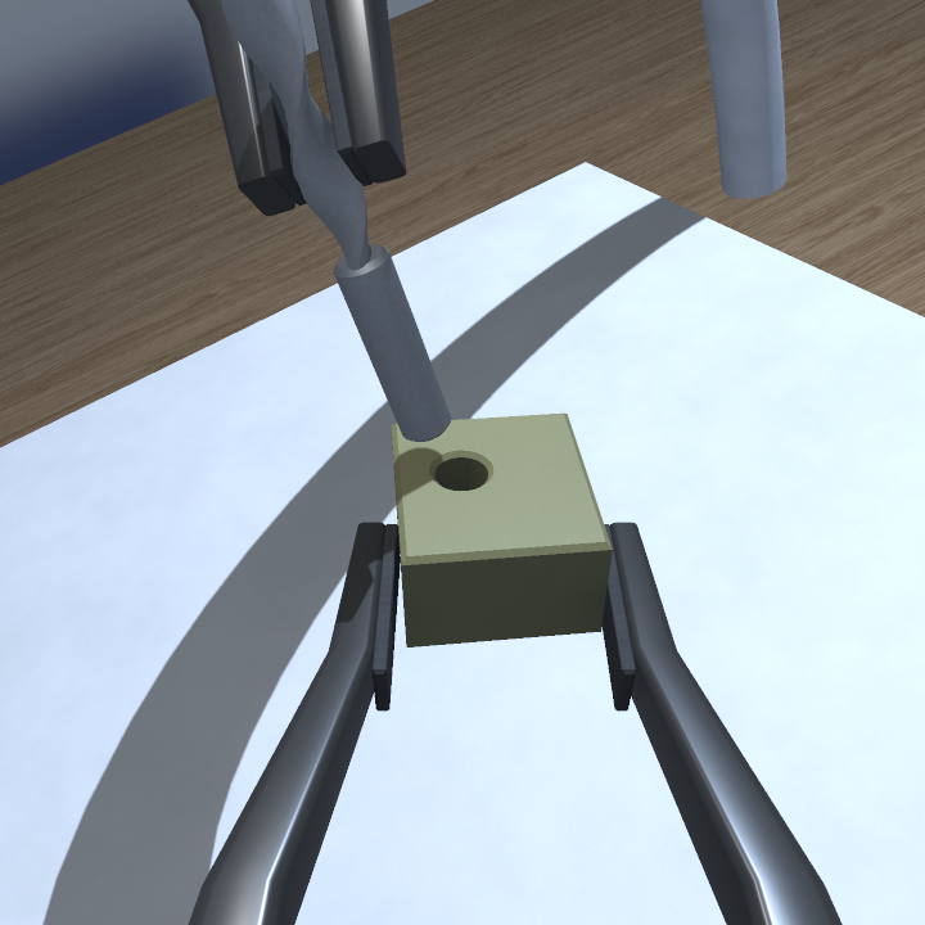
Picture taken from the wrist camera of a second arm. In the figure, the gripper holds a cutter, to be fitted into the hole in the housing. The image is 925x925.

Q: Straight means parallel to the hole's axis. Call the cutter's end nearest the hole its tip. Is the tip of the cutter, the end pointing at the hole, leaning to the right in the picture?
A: Yes
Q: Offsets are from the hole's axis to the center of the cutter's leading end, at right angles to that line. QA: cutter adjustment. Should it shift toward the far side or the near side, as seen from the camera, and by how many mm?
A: Near side, 4.1 mm
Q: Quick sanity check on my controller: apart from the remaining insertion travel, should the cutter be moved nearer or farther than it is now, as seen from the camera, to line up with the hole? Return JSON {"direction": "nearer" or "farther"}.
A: {"direction": "nearer"}
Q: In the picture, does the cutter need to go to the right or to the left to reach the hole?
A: It needs to go to the right.
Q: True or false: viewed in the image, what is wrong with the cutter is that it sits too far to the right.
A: False
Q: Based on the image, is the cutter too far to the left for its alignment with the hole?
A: Yes
